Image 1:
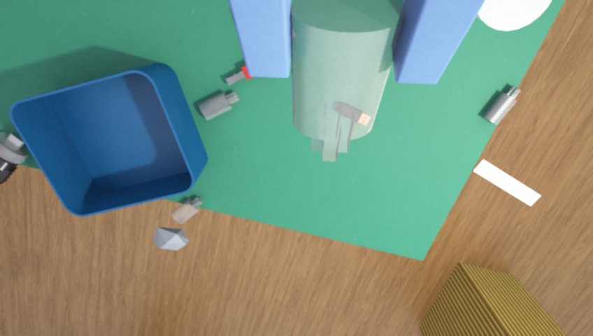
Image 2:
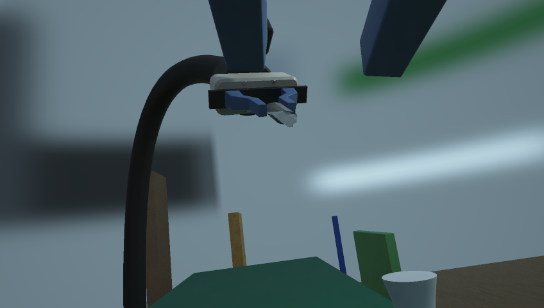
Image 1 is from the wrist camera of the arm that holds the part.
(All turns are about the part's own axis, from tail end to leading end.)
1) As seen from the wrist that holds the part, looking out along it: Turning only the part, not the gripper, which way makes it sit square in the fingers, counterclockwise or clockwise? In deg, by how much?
0°

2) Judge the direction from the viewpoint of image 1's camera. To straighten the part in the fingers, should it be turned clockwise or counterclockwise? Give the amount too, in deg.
0°

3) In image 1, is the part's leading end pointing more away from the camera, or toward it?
Away
